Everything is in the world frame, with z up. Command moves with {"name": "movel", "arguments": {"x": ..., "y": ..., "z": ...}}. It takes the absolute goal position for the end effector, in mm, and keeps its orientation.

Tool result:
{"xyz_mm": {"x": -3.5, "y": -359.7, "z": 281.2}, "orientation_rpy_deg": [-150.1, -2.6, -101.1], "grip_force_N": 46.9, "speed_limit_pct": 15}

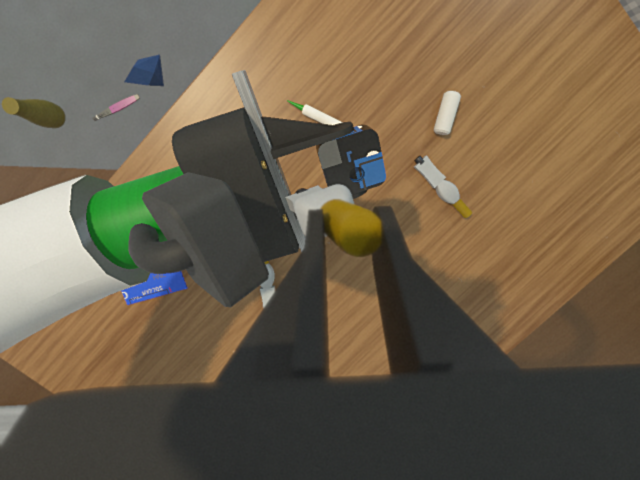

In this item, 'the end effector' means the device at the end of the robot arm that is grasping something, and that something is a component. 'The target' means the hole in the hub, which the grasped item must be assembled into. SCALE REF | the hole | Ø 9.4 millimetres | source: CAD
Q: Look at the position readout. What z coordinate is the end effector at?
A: 281.2

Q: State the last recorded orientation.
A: [-150.1, -2.6, -101.1]
